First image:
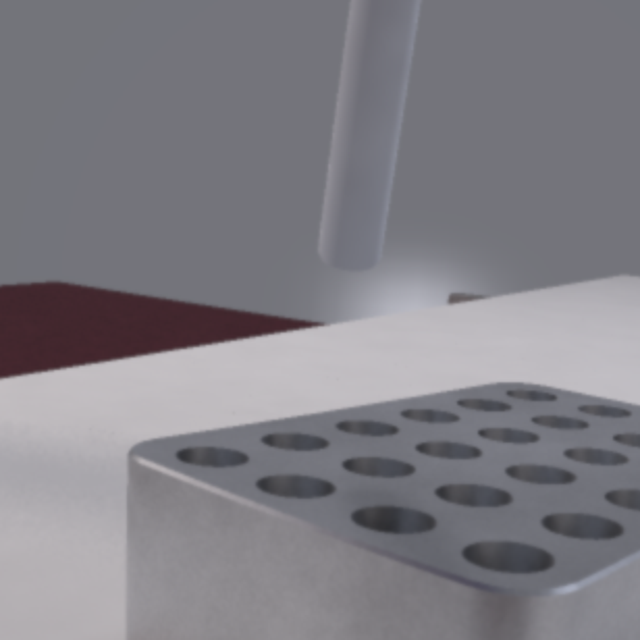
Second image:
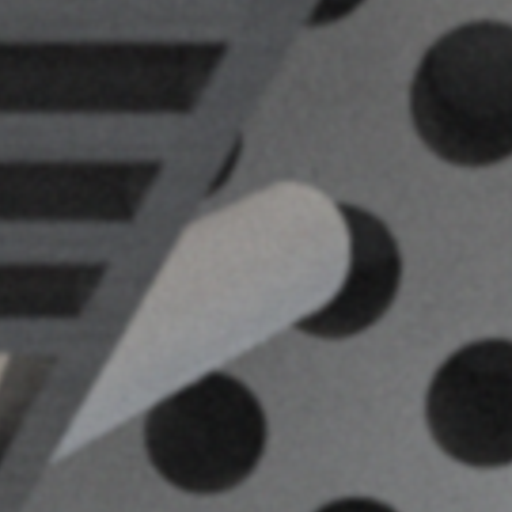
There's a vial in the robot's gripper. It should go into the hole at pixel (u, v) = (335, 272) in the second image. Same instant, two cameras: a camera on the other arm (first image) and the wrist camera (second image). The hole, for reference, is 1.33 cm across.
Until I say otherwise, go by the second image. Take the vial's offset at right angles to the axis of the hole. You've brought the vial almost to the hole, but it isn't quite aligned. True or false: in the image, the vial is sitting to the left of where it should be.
True

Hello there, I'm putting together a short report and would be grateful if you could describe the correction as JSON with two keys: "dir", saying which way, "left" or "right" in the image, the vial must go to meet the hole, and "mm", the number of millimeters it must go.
{"dir": "right", "mm": 1.0}

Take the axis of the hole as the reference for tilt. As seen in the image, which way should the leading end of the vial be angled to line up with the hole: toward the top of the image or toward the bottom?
bottom

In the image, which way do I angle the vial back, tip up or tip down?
Tip down

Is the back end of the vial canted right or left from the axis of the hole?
left

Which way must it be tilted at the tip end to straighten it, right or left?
left

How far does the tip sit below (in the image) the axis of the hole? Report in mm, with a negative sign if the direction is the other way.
-8.0

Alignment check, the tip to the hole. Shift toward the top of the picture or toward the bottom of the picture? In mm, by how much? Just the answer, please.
8.0 mm down
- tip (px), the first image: [348, 258]
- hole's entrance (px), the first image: [378, 467]
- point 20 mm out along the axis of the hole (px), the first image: [387, 357]
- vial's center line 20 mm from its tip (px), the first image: [364, 149]
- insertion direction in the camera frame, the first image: [-0.08, 0.99, 0.10]
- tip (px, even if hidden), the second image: [295, 246]
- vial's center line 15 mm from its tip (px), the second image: [215, 289]
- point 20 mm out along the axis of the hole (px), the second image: [317, 308]
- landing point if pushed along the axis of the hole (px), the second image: [332, 188]
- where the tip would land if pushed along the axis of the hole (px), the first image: [333, 464]

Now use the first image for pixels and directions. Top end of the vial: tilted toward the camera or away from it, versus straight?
Toward

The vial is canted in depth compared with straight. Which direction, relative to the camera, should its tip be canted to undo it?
Toward the camera

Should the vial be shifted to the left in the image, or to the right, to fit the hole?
It should be shifted to the right.

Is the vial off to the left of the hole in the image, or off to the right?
It's off to the left.
